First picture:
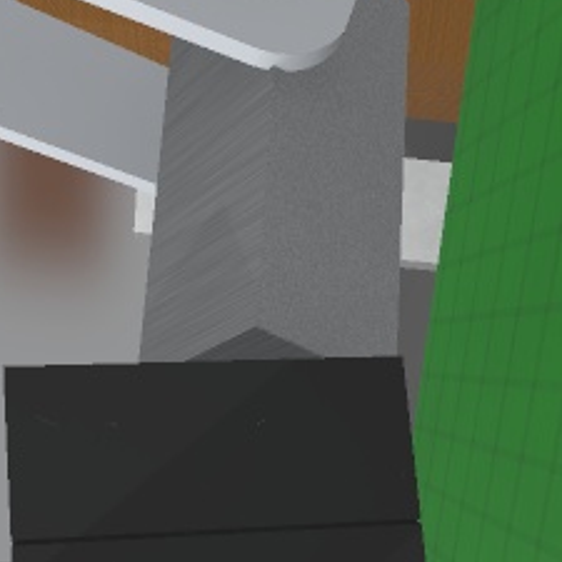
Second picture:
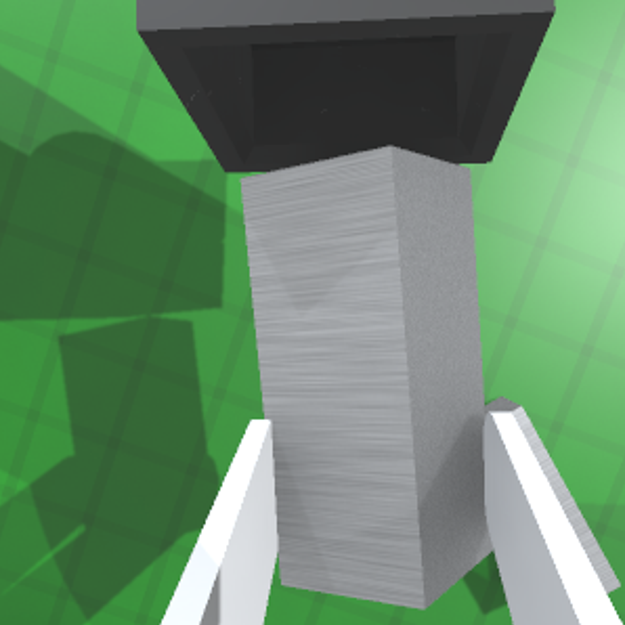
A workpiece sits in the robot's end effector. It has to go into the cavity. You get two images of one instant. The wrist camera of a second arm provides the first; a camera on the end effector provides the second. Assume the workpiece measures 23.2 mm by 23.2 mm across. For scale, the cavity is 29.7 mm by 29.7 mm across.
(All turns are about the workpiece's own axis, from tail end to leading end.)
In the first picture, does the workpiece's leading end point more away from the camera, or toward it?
Toward
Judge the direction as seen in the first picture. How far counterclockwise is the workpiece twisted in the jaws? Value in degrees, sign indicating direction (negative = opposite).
-31
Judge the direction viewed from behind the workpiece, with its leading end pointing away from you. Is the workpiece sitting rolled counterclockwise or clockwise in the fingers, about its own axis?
Counterclockwise
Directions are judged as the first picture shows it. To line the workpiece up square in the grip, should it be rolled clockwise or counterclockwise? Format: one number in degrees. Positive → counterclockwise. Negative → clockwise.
31
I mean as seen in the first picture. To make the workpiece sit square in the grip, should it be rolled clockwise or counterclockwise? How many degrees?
Counterclockwise, 31°
